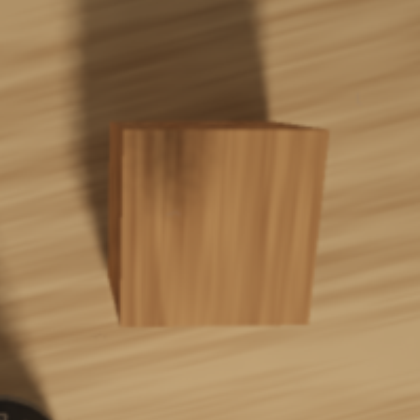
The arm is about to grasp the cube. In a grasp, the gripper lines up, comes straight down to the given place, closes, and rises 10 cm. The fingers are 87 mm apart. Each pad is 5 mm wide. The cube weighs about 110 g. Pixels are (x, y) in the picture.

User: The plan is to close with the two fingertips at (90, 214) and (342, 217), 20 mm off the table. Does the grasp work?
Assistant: Yes
